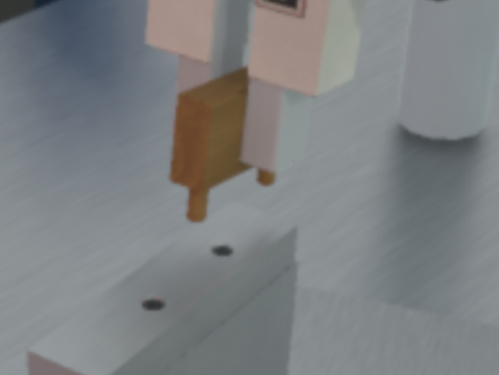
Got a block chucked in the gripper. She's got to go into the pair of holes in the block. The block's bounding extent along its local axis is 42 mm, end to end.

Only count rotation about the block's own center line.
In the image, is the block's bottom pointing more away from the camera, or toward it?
Away
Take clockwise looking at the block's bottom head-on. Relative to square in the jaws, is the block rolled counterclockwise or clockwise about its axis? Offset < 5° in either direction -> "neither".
neither
